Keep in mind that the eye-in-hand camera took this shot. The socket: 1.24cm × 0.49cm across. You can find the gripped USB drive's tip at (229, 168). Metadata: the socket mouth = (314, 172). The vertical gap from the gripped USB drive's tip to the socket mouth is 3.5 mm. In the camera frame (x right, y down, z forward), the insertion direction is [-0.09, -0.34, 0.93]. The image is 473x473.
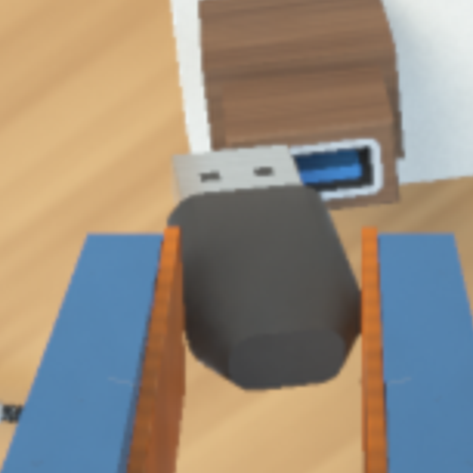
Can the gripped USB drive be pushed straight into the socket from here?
Not yet. Tilt the gripped USB drive's rear end 6 deg left, pivoting on its leading end. Roll it 5 deg counterclockwise, as seen from its rear end. Shift the gripped USB drive 8.5 mm right and 3.7 mm to the far side. Then guide it straight in.
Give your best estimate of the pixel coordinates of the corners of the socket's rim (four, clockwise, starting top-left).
(252, 159), (371, 144), (375, 186), (257, 200)
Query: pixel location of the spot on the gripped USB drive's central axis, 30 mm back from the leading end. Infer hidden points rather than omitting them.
(277, 326)
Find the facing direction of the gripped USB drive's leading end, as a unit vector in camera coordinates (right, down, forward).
[-0.19, -0.30, 0.93]
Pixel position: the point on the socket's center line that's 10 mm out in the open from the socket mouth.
(322, 222)
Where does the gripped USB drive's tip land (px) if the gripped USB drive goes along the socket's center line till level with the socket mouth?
(228, 152)
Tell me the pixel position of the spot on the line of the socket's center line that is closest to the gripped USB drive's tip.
(317, 189)
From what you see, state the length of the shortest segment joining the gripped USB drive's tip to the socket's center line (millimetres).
9.3 mm
